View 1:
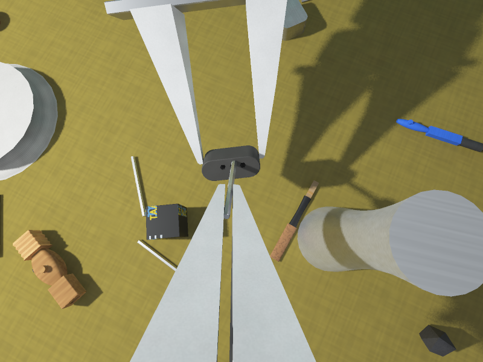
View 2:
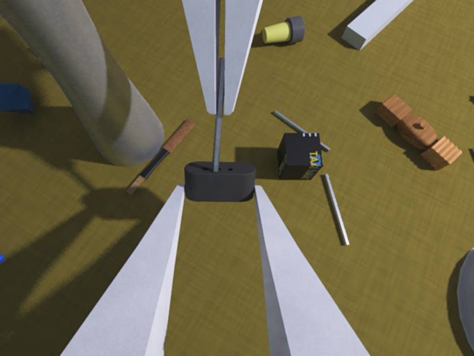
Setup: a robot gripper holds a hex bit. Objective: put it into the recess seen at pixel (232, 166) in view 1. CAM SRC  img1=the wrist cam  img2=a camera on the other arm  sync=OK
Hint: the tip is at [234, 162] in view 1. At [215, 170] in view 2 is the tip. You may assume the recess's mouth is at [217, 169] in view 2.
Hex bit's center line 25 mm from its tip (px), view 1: [230, 185]
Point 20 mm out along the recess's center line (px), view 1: [232, 183]
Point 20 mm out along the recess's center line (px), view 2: [218, 130]
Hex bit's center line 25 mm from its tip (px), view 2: [218, 121]
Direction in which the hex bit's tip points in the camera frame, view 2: [-0.10, 0.88, 0.46]
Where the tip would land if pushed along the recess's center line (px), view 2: [215, 171]
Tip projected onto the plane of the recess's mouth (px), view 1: [234, 162]
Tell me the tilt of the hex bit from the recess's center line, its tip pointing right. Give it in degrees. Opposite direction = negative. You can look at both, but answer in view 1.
3
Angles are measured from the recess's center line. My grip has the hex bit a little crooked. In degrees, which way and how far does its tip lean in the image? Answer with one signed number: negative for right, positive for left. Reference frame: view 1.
-3°
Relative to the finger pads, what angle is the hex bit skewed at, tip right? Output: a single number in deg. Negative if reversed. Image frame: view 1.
4
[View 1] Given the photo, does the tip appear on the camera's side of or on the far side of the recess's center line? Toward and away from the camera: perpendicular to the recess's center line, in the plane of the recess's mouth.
Camera's side
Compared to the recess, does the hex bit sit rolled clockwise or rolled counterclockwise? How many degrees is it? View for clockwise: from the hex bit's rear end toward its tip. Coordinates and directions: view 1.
Can't tell exactly from this view: somewhere between 13 deg clockwise and 35 deg counterclockwise. A closer look or another angle would help.
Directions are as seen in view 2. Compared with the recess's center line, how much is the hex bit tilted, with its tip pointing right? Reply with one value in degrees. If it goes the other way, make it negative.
-3
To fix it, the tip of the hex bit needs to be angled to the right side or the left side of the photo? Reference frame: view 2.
It needs to be angled to the right side.
